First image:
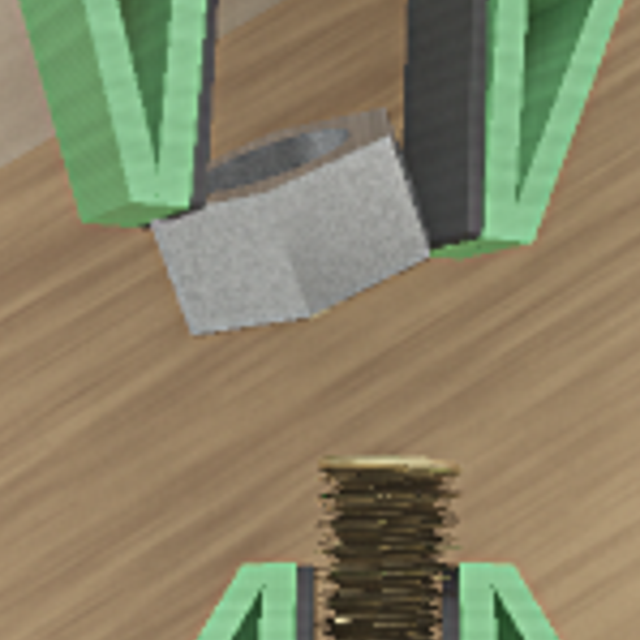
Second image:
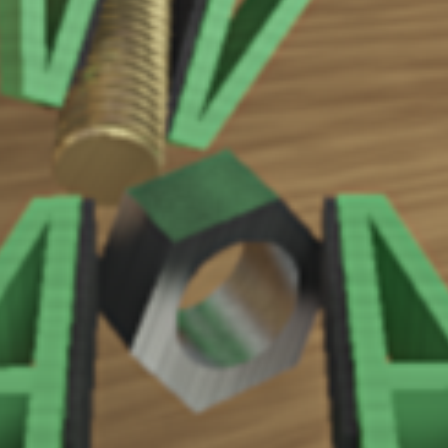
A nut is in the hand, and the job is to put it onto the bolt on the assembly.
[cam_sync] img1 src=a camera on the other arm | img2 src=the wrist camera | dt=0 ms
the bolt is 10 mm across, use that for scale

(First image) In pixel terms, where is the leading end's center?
[313, 279]
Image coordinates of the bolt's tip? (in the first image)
[390, 460]
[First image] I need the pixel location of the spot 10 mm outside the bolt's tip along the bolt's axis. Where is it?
[397, 310]
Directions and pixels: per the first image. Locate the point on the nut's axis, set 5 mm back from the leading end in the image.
[288, 209]
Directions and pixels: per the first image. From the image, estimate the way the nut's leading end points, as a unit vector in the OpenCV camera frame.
[0.32, 0.93, 0.16]
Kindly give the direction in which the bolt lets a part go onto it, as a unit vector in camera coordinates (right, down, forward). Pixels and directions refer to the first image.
[-0.05, 0.96, -0.27]
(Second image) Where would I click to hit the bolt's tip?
[107, 171]
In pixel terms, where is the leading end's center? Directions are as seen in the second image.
[186, 250]
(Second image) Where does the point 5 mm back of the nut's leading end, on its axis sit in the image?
[216, 282]
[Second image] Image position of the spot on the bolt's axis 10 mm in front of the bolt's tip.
[98, 259]
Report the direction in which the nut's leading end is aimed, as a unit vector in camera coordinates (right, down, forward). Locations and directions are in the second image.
[-0.48, -0.28, 0.83]
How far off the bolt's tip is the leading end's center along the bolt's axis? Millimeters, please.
11.0 mm
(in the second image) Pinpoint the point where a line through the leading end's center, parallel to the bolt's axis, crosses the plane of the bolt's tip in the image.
[190, 152]
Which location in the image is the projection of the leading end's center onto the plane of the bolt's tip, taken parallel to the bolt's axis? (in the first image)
[303, 450]
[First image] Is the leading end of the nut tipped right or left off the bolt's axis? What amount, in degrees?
Right, 22°
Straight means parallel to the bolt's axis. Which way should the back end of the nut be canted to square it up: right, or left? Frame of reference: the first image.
It should be canted right.
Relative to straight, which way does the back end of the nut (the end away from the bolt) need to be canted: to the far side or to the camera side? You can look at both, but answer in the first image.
Far side
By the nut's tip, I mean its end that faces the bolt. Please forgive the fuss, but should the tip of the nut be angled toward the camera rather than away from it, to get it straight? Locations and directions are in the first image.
Yes
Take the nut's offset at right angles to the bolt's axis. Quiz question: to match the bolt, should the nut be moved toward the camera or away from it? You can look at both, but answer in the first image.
Away from it
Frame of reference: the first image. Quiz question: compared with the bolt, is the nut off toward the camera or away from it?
Toward it
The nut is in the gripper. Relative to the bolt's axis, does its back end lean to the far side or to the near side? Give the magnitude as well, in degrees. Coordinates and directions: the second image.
Near side, 16°
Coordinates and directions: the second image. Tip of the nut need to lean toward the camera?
Yes
